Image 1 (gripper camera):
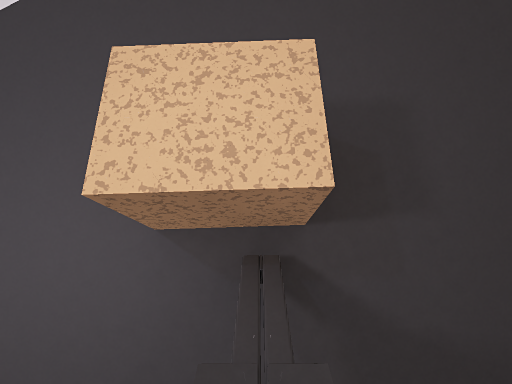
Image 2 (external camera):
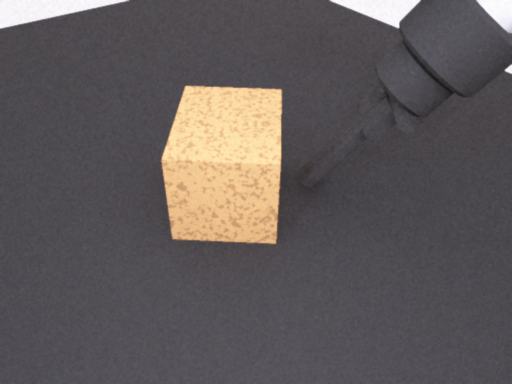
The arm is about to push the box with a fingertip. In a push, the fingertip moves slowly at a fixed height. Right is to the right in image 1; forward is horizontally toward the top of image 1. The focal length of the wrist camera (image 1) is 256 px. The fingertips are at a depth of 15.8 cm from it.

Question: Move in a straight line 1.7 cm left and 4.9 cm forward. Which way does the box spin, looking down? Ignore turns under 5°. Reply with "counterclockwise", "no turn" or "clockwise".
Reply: no turn
